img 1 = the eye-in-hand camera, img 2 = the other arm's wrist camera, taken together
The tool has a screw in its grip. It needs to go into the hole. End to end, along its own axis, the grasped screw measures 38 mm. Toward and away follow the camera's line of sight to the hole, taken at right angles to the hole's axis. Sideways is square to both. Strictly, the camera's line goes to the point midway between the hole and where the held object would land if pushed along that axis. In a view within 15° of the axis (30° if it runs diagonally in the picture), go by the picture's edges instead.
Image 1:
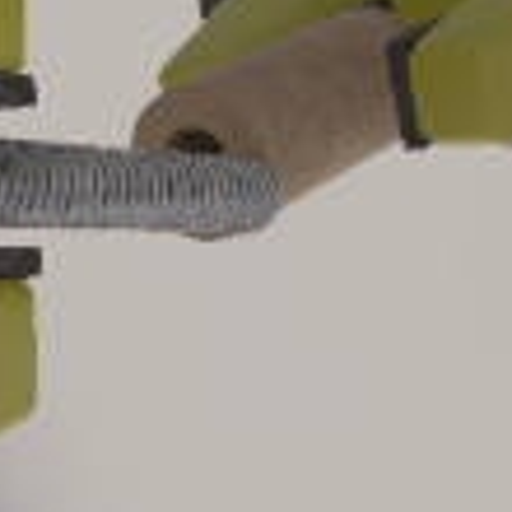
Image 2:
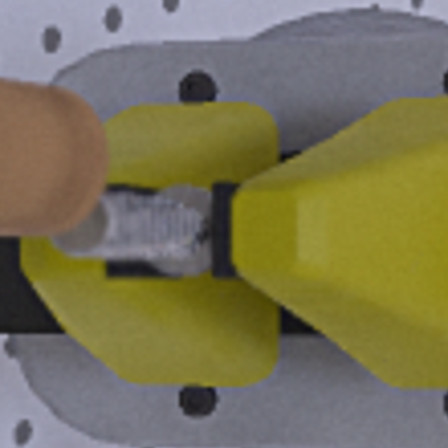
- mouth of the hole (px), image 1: [195, 165]
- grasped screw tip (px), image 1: [251, 196]
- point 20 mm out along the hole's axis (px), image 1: [28, 251]
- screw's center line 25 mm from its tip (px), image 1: [24, 183]
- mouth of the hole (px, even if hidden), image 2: [47, 161]
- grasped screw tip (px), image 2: [79, 221]
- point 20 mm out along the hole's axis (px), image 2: [184, 173]
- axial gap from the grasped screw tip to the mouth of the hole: 0.8 mm
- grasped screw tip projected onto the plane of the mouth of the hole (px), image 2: [73, 221]
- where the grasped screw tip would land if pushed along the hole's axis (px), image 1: [257, 193]

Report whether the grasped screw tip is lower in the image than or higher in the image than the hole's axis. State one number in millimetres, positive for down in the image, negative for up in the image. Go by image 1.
3.5

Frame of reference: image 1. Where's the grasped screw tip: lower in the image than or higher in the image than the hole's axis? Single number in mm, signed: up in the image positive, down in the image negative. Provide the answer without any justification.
-3.5

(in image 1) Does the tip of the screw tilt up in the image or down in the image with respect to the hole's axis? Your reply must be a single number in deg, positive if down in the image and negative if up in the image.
16

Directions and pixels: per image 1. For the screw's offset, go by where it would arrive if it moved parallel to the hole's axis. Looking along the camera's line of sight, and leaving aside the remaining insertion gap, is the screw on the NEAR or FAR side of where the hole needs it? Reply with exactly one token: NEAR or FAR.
NEAR

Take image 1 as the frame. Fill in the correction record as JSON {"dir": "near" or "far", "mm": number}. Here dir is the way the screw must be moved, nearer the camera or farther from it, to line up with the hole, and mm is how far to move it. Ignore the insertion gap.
{"dir": "far", "mm": 3.2}
